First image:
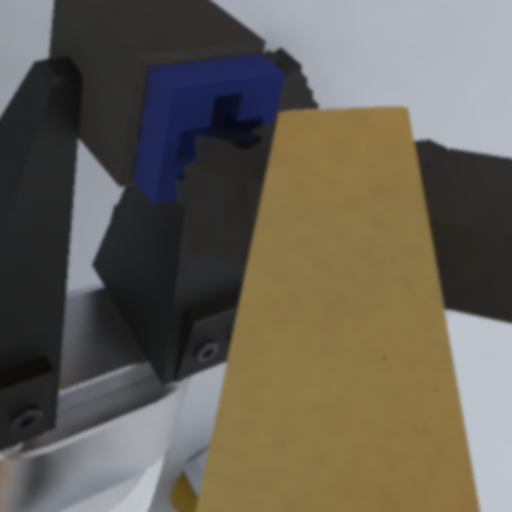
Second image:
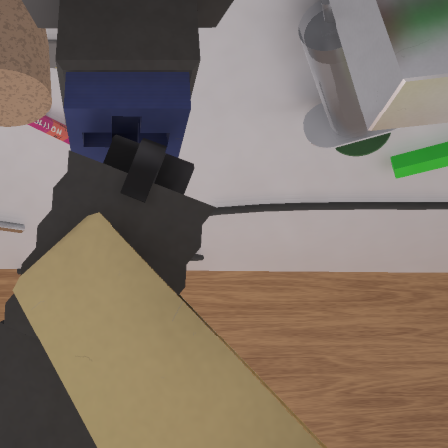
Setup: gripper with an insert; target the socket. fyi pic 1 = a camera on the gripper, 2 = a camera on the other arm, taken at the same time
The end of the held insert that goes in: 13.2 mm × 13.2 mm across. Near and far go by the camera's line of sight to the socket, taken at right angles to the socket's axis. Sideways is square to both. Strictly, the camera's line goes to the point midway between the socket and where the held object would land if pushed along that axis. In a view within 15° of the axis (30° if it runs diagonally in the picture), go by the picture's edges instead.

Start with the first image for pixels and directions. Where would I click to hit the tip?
x=204, y=175

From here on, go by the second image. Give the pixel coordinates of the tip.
x=154, y=151

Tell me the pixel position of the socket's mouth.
x=125, y=140

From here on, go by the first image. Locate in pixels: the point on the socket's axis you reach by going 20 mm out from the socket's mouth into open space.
x=302, y=214

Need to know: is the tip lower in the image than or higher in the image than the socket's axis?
Lower

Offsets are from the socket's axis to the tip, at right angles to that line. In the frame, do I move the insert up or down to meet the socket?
up

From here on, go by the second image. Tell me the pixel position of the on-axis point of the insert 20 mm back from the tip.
x=106, y=272

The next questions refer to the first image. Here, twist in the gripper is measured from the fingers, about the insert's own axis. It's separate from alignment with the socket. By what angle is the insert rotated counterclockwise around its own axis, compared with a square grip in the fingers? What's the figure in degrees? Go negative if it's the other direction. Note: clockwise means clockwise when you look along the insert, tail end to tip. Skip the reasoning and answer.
-21

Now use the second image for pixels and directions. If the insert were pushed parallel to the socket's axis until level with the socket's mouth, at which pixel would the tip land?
x=154, y=130

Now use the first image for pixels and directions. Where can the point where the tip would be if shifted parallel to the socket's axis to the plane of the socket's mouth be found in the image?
x=191, y=161

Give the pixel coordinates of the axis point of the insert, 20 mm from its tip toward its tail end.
x=330, y=199

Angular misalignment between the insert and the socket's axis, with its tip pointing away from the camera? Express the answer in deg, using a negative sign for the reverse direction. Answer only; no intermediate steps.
-3

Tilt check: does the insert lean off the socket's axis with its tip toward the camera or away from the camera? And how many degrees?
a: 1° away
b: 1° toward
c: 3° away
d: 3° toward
d

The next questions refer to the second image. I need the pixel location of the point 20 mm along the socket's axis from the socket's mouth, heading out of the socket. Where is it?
x=124, y=257

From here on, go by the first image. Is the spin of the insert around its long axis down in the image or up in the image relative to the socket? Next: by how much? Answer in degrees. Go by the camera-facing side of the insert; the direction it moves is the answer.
0°

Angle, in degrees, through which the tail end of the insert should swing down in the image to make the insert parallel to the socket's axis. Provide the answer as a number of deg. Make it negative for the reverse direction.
27

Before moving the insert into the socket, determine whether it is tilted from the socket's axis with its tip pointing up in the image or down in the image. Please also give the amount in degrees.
27° down

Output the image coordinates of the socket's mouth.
x=221, y=137

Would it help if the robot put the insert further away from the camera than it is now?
Yes

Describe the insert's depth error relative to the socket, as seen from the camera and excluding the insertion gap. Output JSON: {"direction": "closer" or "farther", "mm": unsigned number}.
{"direction": "closer", "mm": 0.9}

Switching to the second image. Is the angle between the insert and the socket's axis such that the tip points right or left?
Right

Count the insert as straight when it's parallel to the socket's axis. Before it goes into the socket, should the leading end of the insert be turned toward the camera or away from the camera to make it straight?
away

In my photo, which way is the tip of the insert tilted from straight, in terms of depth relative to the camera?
Toward the camera
